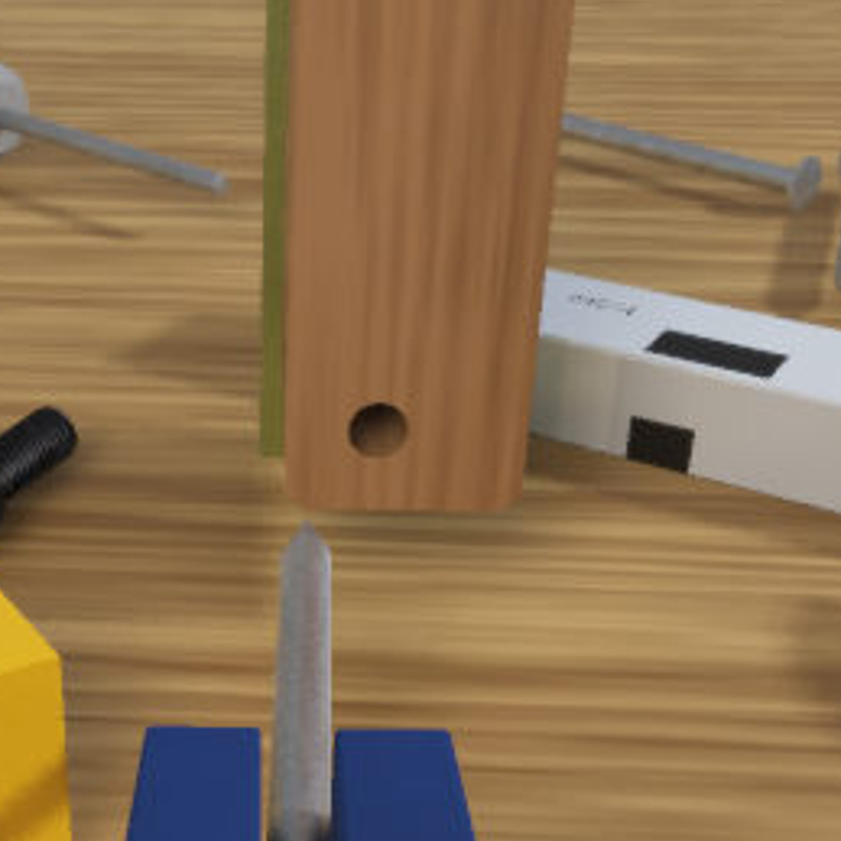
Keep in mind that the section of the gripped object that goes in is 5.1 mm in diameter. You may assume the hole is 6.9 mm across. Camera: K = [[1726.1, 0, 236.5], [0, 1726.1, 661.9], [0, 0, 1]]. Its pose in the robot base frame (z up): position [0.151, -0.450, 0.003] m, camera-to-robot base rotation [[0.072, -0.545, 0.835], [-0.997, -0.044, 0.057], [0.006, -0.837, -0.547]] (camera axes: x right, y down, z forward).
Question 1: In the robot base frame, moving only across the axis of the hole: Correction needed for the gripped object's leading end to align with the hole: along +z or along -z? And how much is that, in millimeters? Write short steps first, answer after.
Move right ≈ 8.5 mm, along [0.06, -0.99, 0.11]
Move to the far side ≈ -0.1 mm, along [0.01, -0.11, -0.99]
z: 8.5 × 0.11 + -0.1 × -0.99 = 1.0 mm
=> +z, 1.0 mm
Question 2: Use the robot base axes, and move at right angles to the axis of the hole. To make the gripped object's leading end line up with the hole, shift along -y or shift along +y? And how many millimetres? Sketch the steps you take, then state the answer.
Move right ≈ 8.5 mm, along [0.06, -0.99, 0.11]
Move to the far side ≈ -0.1 mm, along [0.01, -0.11, -0.99]
y: 8.5 × -0.99 + -0.1 × -0.11 = -8.4 mm
=> -y, 8.4 mm
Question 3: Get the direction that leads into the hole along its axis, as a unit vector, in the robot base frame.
[1.00, 0.06, 0.00]
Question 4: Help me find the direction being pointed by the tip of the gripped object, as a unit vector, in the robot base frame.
[1.00, 0.02, 0.00]
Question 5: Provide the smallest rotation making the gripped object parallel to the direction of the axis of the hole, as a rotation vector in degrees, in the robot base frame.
[0, 0, 2]
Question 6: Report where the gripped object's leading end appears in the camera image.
[307, 523]
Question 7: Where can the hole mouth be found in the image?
[378, 431]
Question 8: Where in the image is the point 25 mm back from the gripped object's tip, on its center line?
[303, 654]
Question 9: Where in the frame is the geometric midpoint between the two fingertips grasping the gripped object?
[294, 838]
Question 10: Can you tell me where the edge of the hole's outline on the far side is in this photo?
[380, 458]
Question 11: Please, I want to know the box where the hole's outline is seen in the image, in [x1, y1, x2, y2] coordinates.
[348, 403, 408, 458]
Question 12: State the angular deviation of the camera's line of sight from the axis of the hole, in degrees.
26 degrees
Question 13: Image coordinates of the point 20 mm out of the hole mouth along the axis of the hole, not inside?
[389, 515]
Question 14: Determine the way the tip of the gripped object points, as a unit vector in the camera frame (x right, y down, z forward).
[0.05, -0.55, 0.84]
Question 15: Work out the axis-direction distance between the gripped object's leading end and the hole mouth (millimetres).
20.0 mm
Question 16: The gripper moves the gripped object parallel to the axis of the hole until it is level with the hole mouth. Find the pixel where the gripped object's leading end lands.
[303, 438]
